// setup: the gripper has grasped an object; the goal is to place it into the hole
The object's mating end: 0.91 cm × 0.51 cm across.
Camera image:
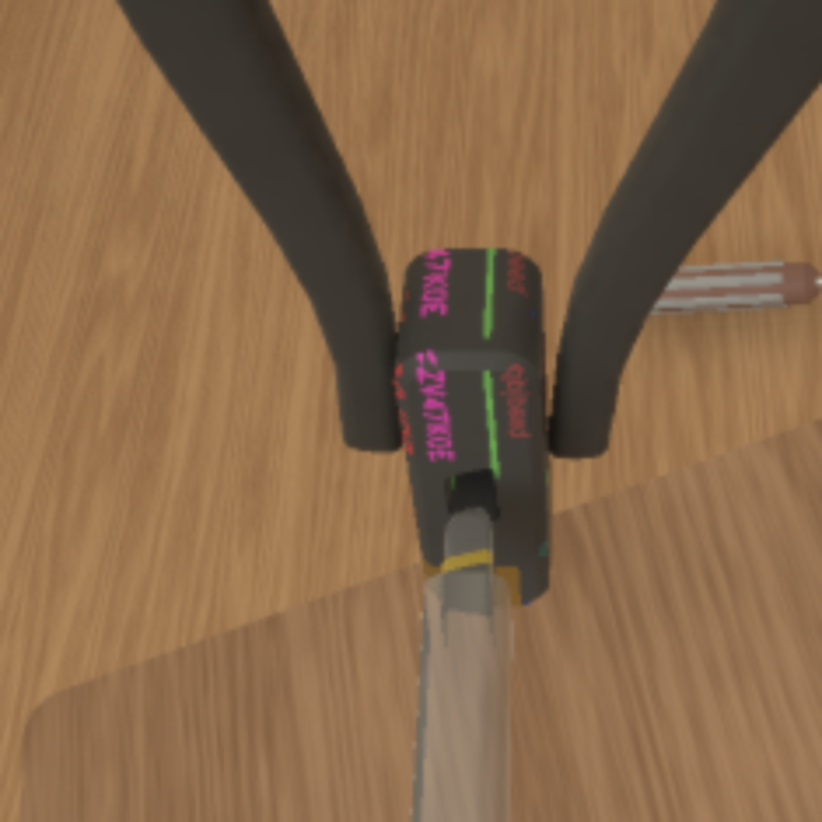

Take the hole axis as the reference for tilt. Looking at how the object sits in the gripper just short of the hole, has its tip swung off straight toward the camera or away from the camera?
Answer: Its tip has swung 4° away from the camera.
